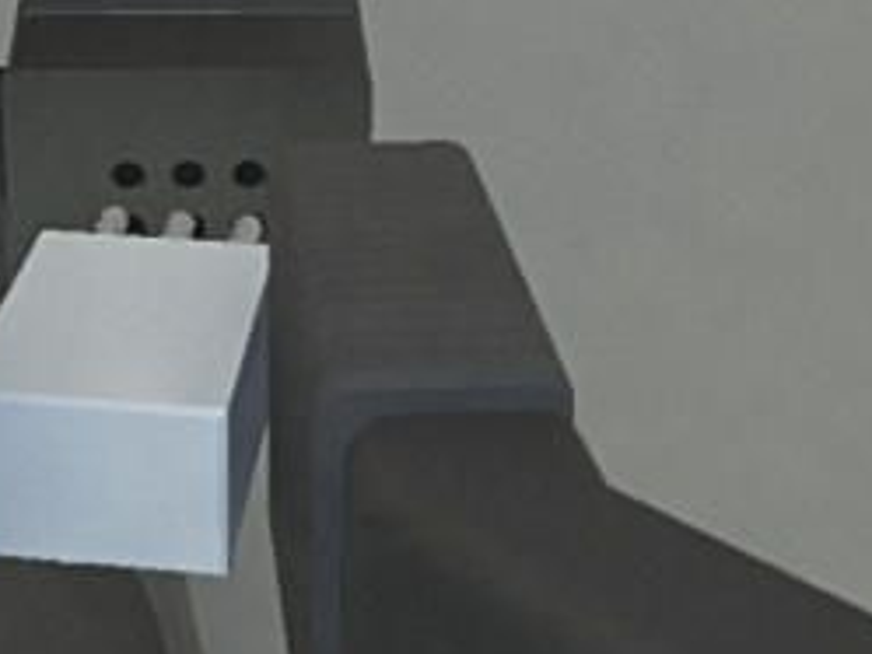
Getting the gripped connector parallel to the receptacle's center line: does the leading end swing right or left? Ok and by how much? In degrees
9.3° left
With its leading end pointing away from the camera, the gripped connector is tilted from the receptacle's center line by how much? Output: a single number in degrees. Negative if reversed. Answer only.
5.8
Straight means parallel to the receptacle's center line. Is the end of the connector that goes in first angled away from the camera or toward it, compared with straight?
away
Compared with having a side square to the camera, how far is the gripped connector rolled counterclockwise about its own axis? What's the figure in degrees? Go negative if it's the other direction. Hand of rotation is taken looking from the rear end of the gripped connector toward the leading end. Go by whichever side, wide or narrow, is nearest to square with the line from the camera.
19.8
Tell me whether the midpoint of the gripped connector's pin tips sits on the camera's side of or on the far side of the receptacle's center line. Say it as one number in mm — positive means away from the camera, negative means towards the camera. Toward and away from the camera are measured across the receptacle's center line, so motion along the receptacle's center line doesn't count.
-3.5
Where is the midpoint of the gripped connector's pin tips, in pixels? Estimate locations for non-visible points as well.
(181, 253)
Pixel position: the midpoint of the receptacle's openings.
(188, 203)
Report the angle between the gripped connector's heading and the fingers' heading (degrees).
12.0
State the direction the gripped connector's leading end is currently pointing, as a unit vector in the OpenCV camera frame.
[0.17, -0.30, 0.94]
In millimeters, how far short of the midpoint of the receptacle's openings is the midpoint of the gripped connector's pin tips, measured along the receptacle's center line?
11.0 mm
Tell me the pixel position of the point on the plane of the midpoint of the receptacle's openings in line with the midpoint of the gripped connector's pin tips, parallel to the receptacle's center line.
(183, 150)
